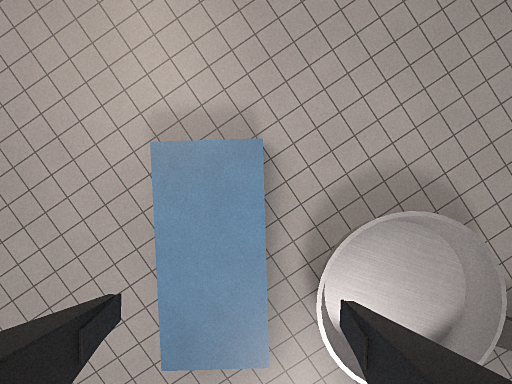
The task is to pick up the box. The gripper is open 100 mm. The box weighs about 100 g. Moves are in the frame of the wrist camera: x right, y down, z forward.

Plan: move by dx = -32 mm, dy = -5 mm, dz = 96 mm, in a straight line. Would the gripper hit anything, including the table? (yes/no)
no

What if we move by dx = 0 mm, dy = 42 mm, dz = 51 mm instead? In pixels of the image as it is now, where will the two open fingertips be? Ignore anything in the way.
(154, 348) and (319, 353)

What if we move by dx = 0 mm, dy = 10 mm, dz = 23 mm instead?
(138, 311) and (329, 316)
